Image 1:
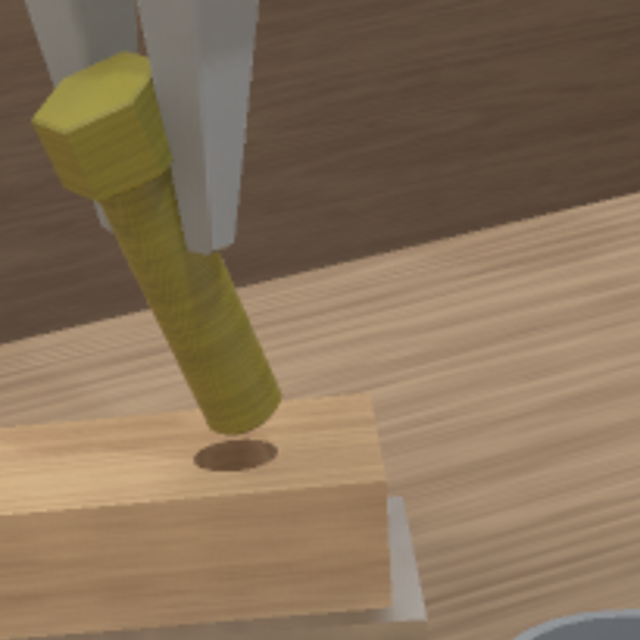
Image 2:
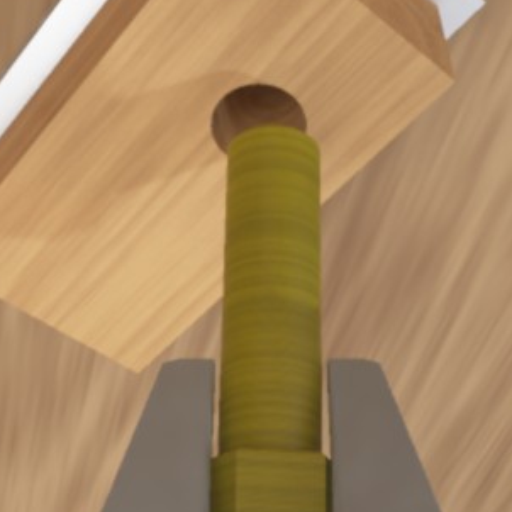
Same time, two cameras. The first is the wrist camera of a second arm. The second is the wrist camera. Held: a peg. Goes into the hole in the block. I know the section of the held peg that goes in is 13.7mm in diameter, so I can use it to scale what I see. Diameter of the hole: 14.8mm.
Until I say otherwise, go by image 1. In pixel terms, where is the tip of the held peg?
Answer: (246, 413)
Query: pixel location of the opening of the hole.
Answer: (235, 455)
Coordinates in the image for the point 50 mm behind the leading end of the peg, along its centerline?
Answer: (129, 162)
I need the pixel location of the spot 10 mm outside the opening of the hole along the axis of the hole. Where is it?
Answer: (230, 400)
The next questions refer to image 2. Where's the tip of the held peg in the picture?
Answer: (273, 146)
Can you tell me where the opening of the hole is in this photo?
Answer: (258, 126)
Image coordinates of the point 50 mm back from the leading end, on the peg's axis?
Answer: (269, 470)
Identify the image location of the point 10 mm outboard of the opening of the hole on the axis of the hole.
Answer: (258, 164)
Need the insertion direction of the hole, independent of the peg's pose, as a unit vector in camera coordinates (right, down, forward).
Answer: [0.00, -0.72, 0.70]
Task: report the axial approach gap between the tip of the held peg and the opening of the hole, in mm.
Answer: 7.6 mm
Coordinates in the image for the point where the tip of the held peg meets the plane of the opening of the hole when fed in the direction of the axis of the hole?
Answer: (273, 117)
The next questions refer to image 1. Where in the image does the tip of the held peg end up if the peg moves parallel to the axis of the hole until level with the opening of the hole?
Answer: (250, 455)
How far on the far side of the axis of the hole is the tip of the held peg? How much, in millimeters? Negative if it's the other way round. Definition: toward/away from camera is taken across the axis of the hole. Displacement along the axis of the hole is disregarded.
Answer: -0.9
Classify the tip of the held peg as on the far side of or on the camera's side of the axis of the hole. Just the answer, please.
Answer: Camera's side
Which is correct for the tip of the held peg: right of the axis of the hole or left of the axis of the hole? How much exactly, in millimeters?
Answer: Right, 2.6 mm
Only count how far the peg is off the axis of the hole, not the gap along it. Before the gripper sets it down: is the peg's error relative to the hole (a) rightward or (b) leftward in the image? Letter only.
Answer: a
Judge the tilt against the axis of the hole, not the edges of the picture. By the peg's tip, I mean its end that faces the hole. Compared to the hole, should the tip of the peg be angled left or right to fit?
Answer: Left.
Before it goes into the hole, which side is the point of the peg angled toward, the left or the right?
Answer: It's angled toward the right.
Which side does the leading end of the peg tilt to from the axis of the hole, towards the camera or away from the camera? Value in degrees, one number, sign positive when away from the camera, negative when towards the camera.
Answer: +13
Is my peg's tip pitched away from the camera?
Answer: Yes.
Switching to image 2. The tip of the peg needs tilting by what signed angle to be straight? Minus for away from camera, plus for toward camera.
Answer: -22°
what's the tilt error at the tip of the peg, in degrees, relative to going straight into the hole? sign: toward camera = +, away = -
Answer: +22°
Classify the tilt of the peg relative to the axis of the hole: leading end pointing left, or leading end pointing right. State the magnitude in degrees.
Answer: Right, 1°
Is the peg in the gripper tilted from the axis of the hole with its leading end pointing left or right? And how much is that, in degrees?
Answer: Right, 1°
